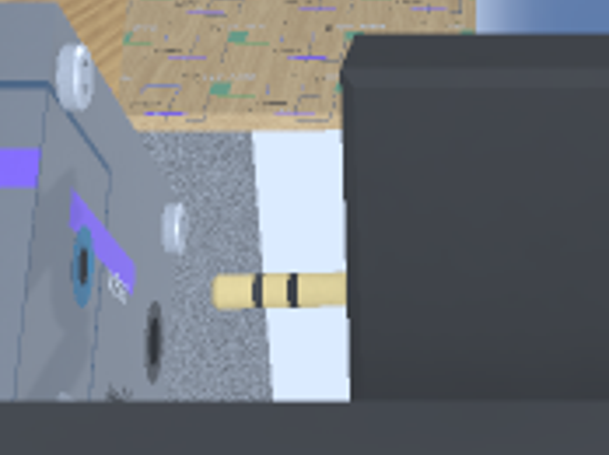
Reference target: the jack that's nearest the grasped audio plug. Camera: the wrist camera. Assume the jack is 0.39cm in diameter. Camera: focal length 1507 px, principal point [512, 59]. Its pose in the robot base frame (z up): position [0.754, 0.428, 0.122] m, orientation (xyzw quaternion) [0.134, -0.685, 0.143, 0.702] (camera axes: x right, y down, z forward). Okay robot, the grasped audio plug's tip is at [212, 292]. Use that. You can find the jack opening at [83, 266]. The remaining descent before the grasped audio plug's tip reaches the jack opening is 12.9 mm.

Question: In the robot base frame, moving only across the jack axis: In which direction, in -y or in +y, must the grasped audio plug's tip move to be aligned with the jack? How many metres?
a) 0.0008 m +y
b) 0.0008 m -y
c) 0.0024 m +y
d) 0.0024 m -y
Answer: d
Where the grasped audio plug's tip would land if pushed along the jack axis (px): [85, 293]
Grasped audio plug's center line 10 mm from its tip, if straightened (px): [311, 290]

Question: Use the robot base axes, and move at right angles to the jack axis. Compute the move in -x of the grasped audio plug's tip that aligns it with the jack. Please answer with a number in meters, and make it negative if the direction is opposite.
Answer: -0.0017

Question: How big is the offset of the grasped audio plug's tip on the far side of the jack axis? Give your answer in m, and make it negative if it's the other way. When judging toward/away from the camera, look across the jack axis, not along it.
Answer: 0.0010

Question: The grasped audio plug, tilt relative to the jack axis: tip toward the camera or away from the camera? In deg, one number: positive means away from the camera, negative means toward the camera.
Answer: -1
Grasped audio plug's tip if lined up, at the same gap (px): [211, 265]
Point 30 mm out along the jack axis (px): [381, 263]
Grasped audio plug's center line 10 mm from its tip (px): [312, 289]

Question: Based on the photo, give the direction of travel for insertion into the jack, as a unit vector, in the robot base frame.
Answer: [0.00, 0.00, -1.00]
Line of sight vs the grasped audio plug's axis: 82°

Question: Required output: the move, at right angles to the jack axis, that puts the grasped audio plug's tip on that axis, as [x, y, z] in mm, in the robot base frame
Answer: [1.7, -2.4, 0.0]
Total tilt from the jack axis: 2°
